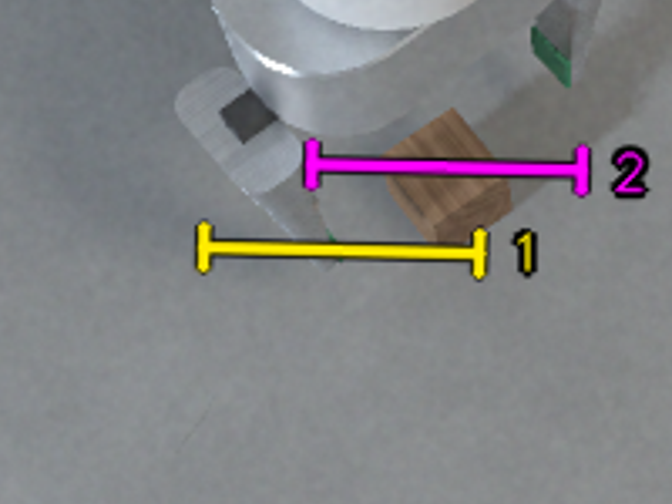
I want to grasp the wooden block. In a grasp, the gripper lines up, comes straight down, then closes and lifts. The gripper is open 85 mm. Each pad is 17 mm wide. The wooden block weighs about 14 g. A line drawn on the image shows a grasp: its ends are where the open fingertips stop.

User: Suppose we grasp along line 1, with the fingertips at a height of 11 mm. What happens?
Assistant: A finger catches its edge, and pushes it aside.
